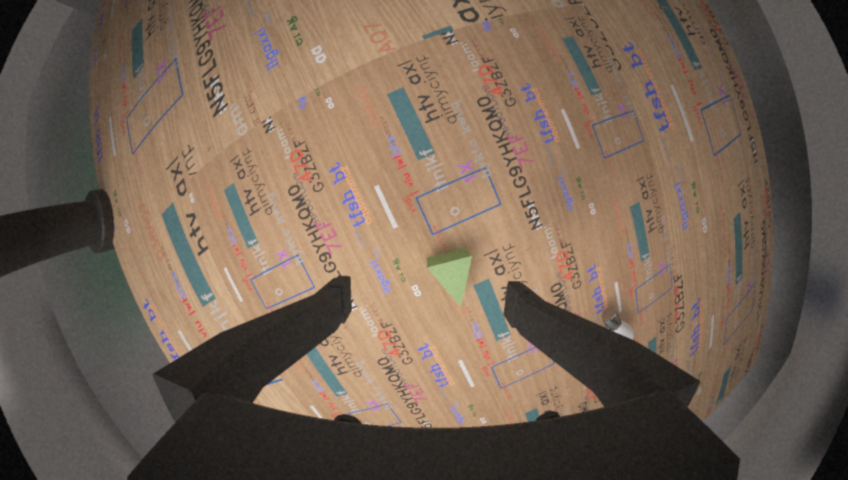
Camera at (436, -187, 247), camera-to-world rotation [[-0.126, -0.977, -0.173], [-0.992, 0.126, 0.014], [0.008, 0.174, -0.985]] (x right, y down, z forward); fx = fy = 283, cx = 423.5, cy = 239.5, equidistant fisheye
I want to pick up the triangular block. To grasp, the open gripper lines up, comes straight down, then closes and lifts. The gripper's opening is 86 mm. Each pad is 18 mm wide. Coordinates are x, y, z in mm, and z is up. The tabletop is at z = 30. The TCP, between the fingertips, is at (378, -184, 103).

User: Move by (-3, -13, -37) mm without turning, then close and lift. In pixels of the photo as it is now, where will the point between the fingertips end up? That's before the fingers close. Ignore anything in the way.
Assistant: (447, 279)

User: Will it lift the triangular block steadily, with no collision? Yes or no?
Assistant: No
